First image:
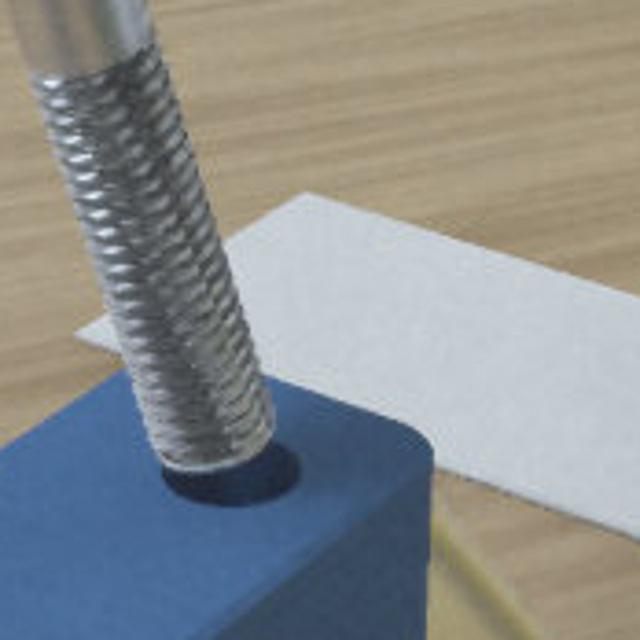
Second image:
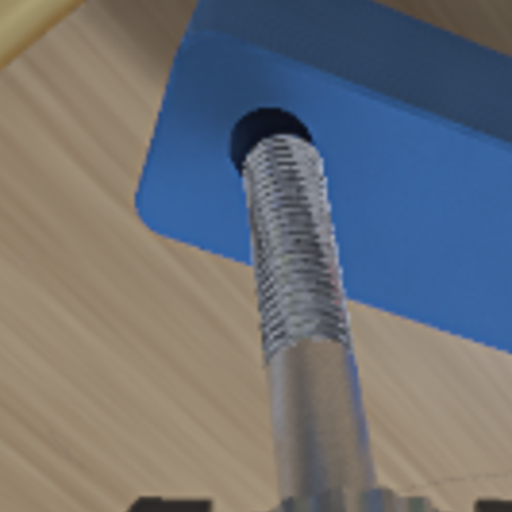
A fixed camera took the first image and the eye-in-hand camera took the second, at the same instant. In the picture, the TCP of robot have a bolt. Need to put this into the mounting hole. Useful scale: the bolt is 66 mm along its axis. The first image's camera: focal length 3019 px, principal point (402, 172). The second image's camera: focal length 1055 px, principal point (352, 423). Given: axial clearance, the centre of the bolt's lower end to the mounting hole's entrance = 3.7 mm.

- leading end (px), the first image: (217, 438)
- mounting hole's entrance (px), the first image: (231, 470)
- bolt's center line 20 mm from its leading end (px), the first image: (146, 220)
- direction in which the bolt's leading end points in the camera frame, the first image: [0.23, 0.84, 0.49]
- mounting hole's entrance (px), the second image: (271, 149)
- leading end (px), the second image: (282, 166)
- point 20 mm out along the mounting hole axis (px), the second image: (260, 217)
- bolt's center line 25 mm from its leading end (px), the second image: (301, 303)
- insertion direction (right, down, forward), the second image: [0.00, -0.59, 0.80]
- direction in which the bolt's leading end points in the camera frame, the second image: [-0.13, -0.77, 0.63]
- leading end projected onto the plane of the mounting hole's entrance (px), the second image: (283, 154)
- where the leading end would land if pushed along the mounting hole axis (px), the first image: (216, 479)
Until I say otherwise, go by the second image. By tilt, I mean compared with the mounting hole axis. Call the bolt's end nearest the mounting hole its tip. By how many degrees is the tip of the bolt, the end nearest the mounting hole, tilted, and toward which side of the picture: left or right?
10° to the left
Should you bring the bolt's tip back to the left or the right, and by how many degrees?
The right, 10°
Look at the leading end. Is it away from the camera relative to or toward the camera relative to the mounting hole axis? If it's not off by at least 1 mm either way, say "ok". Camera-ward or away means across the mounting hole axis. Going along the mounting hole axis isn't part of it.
ok
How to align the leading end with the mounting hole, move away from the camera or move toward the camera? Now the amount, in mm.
toward, 0.5 mm
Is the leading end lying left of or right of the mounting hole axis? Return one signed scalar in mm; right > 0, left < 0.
1.7
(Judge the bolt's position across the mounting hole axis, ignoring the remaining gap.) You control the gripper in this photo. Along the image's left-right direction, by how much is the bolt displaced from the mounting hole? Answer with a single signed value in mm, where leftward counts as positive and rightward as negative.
-1.7 mm
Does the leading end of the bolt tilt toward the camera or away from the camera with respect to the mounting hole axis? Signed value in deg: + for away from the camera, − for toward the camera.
-13
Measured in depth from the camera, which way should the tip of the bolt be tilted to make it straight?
Away from the camera
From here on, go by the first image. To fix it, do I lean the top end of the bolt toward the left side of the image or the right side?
Right side
